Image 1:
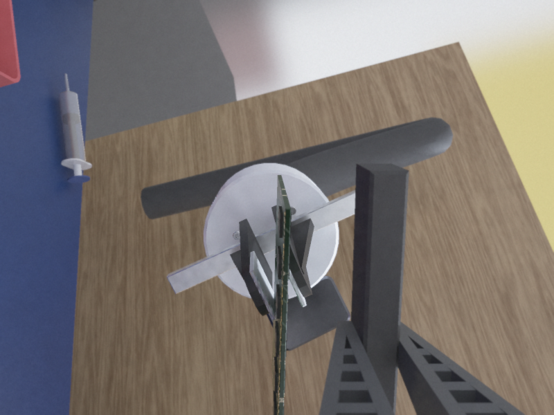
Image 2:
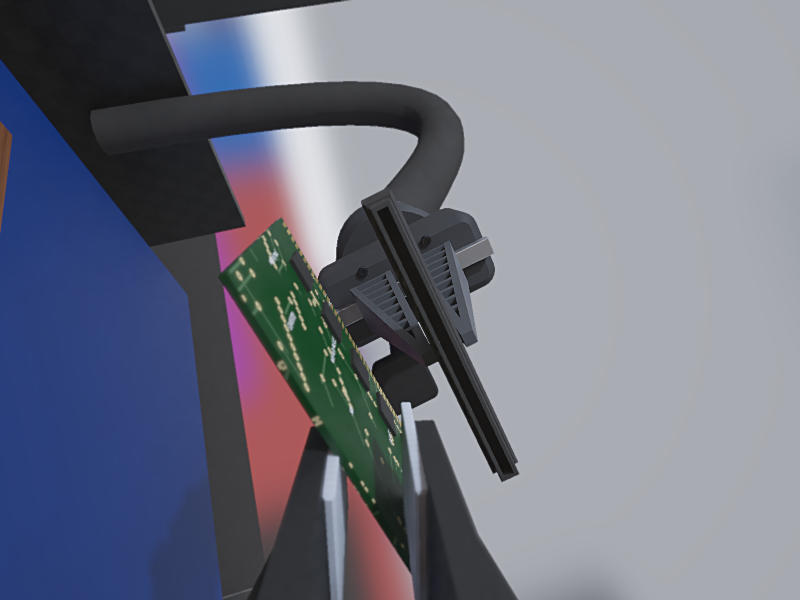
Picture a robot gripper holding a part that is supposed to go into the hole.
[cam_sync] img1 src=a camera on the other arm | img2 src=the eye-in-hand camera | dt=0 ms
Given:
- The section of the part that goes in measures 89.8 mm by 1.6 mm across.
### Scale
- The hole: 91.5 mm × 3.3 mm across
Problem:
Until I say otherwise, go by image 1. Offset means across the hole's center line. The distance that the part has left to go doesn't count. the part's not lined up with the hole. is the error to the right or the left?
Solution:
to the left
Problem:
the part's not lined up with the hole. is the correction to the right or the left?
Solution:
to the right
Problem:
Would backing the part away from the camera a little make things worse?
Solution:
Yes
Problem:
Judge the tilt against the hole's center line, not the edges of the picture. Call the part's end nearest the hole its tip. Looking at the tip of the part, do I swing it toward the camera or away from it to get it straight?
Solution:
Toward
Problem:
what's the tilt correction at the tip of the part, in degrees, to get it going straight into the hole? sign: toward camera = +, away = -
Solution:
+2°
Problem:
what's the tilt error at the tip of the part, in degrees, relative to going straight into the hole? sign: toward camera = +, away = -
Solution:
-2°
